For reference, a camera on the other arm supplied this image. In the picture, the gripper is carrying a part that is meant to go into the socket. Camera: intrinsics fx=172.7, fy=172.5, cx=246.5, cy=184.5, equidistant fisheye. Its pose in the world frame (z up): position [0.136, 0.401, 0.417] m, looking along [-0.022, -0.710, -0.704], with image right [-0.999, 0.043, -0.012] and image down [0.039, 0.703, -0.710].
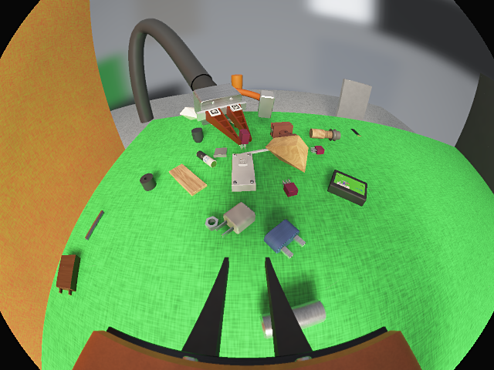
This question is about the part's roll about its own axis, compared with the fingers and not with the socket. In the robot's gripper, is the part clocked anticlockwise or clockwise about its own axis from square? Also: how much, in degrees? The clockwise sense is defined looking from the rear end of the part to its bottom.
Unclear from this view: probably between 35° clockwise and 20° anticlockwise. A closer look or another angle would help.

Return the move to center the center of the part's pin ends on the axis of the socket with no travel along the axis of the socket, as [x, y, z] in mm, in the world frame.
[0.0, -1.8, 0.0]

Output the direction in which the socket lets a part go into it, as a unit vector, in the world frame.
[0.00, 0.00, -1.00]

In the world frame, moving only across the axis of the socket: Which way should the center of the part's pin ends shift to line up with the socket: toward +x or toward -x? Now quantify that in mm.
0.0 mm

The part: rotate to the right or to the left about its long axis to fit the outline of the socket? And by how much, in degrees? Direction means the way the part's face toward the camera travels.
Can't tell exactly from this view: probably between 60° left and 5° left. A closer look or another angle would help.

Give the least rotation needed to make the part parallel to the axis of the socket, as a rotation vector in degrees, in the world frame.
[1, 9, 0]

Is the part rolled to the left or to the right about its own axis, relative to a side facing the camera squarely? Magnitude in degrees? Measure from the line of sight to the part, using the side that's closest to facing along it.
Unclear from this view: probably between 2° left and 53° right. I'd look again from closer, or from another side.

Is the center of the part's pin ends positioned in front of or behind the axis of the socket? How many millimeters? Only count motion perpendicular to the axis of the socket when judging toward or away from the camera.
Can't tell exactly from this view: probably between 11.0 mm in front and 1.0 mm behind. I'd look again from closer, or from another side.

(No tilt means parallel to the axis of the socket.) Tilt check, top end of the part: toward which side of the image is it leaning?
Right

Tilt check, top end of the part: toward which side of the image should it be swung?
Left
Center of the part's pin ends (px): x=242, y=147
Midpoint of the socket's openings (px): x=242, y=160
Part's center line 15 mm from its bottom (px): x=243, y=139
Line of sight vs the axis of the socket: 53°
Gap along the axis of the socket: 28.2 mm
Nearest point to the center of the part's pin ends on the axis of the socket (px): x=242, y=146
